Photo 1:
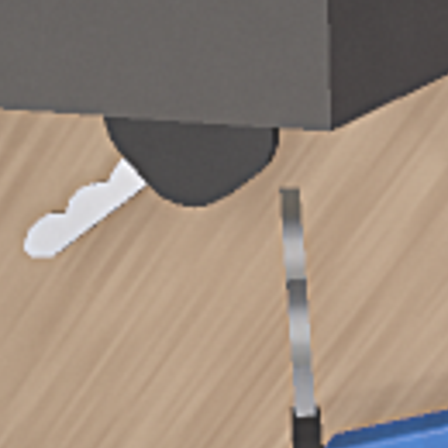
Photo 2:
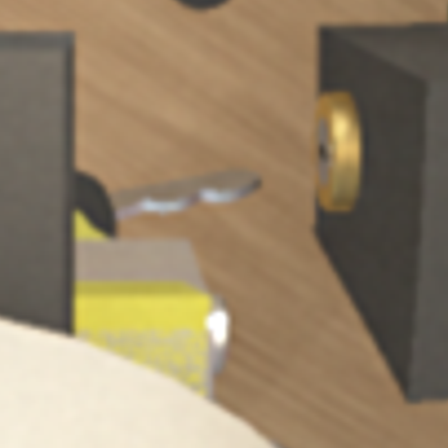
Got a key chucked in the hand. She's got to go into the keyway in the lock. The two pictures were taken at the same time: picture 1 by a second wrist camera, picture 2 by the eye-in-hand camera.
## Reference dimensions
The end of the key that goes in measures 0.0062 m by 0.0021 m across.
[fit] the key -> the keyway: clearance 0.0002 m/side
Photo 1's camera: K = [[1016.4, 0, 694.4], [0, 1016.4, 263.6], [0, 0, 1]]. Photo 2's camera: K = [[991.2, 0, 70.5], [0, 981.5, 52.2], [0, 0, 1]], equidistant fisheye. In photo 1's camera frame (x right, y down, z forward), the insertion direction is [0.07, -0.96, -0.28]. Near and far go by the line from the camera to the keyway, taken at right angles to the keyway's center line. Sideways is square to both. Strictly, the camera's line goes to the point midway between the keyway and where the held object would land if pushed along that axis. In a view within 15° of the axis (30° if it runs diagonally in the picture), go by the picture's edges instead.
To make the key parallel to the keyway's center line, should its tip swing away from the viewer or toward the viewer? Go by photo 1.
toward
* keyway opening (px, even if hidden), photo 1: x=243, y=88
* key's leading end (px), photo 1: x=289, y=187
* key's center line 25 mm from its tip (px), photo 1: x=305, y=403
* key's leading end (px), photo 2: x=259, y=179
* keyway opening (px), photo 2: x=323, y=152
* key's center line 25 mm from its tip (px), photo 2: x=116, y=206
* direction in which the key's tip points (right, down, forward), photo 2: [0.98, -0.16, 0.13]
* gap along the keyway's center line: 11.0 mm
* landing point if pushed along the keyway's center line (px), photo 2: x=322, y=177
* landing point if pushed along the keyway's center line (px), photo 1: x=285, y=90
